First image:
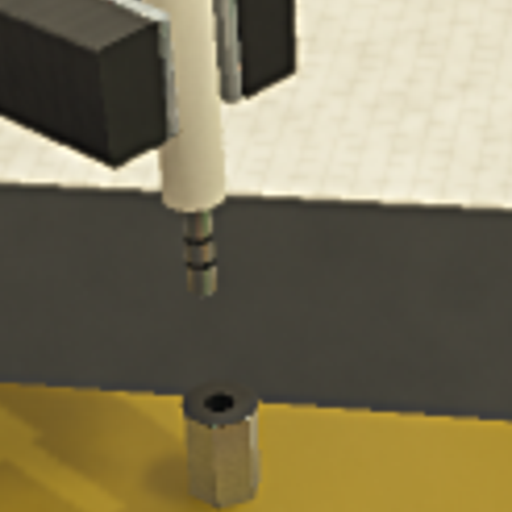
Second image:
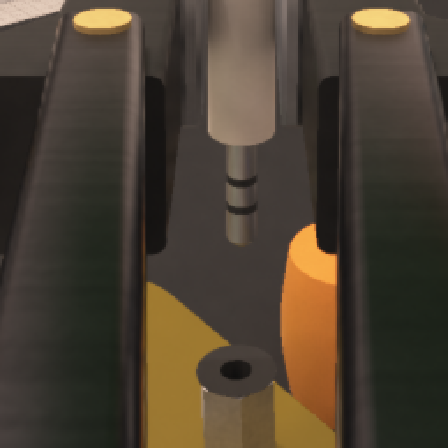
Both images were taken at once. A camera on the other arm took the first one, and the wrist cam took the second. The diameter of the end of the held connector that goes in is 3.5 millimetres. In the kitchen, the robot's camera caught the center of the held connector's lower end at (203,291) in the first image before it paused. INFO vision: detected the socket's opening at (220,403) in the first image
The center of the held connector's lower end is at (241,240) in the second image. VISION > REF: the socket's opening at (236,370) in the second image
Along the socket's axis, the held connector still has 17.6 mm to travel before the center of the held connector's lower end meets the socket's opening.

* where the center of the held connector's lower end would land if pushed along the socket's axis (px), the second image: (246,372)
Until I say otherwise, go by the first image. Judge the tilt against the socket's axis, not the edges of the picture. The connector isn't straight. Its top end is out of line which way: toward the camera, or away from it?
toward
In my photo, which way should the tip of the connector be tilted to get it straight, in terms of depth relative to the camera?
Toward the camera
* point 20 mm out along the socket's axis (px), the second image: (230,220)
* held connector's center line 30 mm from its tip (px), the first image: (183,72)
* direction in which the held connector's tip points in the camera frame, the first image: [0.09, 0.76, 0.64]
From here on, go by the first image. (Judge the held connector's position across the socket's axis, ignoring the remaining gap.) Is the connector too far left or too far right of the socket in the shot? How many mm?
Left, 1.2 mm
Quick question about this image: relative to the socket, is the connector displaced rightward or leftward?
It's displaced leftward.
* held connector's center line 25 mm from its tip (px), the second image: (241,41)
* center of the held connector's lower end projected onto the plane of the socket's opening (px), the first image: (210,405)
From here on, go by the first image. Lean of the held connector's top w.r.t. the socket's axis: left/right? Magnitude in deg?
left, 1 degree
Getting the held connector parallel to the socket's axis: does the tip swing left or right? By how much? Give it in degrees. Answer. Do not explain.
left, 1 degree
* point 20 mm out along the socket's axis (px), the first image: (211,271)
